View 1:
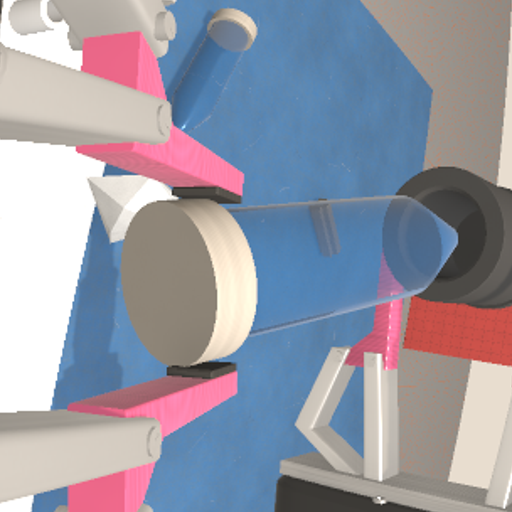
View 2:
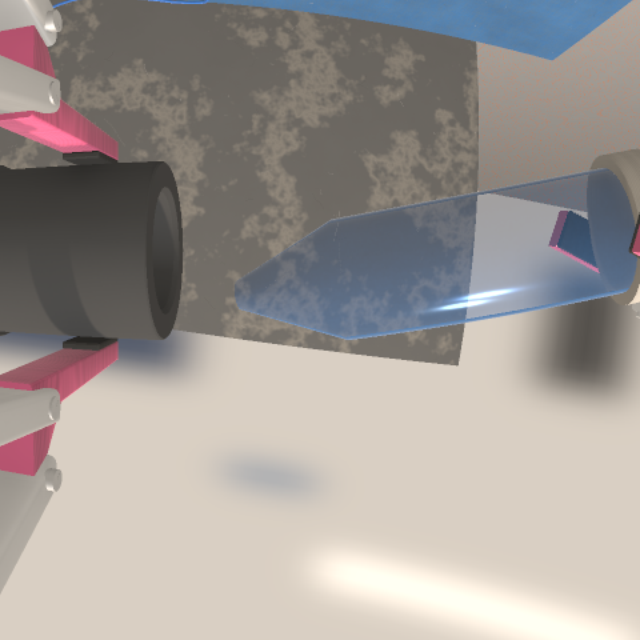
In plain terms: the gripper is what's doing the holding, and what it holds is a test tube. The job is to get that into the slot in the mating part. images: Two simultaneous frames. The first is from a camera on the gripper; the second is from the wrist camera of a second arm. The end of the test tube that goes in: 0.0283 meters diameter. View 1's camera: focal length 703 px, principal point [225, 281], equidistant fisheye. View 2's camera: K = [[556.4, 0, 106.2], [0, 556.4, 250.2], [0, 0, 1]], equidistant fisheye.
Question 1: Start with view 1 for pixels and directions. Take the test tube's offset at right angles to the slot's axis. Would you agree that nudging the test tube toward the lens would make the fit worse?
Yes
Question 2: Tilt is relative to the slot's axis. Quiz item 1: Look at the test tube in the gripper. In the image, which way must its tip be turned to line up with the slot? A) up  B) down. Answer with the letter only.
B
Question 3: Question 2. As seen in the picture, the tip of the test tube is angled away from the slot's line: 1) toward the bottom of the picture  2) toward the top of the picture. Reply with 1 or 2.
2
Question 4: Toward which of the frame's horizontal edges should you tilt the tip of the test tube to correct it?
Toward the bottom edge
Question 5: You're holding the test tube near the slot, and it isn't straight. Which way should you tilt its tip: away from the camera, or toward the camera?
away
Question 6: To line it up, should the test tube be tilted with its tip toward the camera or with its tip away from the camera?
Tilt it 7° with its tip away from the camera.
